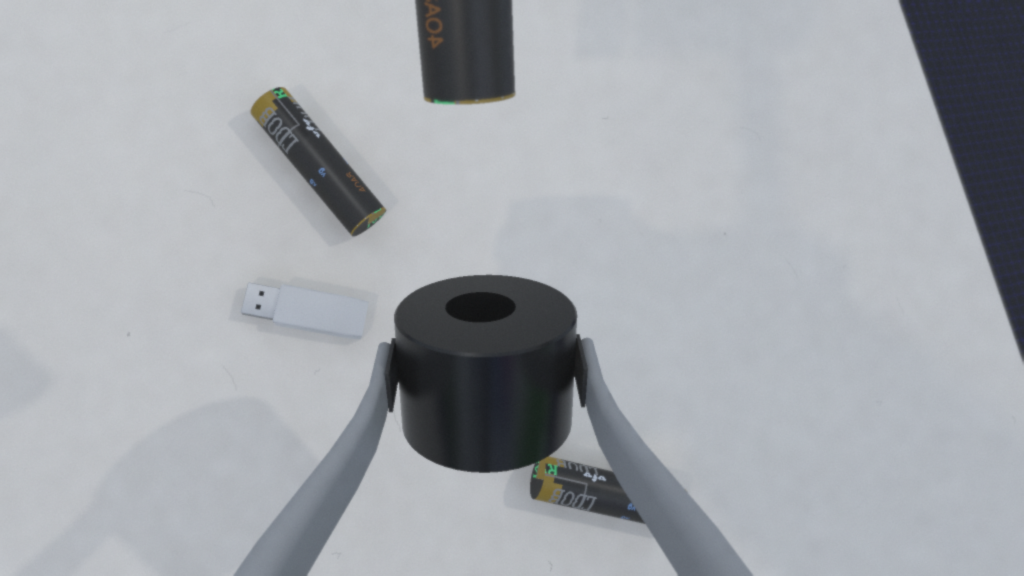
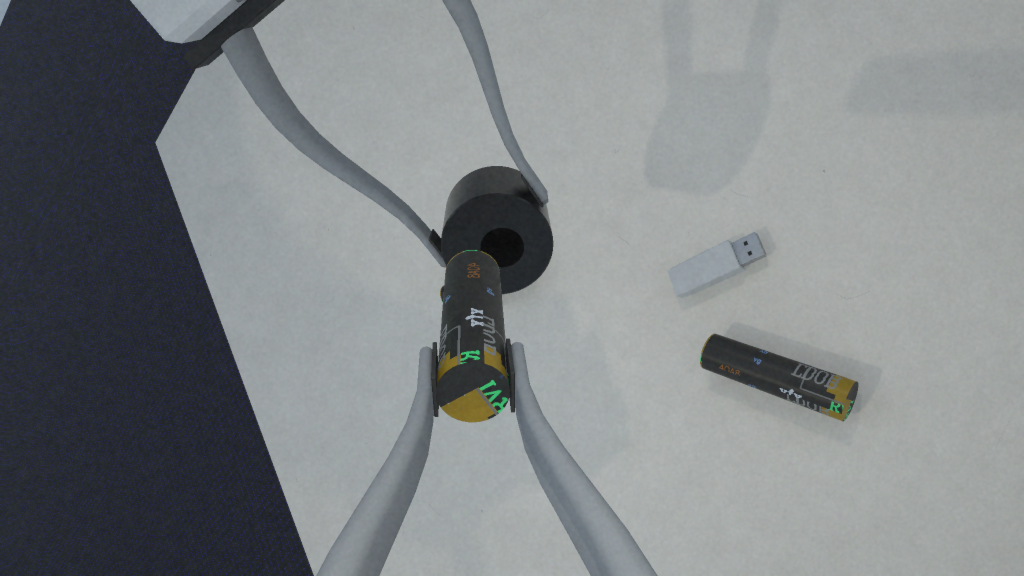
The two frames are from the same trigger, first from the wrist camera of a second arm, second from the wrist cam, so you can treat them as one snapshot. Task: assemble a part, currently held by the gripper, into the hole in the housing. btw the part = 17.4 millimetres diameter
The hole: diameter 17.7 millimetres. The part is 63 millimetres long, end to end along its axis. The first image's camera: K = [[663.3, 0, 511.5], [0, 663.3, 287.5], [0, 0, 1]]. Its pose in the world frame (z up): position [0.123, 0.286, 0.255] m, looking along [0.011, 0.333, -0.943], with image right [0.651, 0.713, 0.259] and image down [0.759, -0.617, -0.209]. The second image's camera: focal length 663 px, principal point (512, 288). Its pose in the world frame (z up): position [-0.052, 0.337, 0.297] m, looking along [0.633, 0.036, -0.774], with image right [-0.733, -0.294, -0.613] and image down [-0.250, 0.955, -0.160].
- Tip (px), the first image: (469, 96)
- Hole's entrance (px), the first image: (480, 306)
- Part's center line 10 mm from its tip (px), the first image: (466, 40)
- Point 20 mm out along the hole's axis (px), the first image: (479, 230)
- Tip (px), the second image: (472, 274)
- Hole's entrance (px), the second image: (502, 247)
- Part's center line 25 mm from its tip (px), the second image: (472, 313)
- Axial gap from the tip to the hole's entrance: 53.7 mm
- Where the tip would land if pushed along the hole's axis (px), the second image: (475, 208)
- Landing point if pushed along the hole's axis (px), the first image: (474, 344)

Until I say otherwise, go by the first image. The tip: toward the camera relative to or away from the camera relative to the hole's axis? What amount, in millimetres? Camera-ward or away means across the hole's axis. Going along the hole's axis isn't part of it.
Toward, 19.7 mm

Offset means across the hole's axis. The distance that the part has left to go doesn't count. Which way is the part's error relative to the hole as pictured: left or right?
Left

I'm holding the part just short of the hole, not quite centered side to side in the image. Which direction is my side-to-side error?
Leftward.

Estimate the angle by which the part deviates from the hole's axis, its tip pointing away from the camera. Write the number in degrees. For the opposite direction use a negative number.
1

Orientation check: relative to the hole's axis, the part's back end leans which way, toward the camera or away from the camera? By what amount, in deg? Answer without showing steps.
Toward, 1 degree
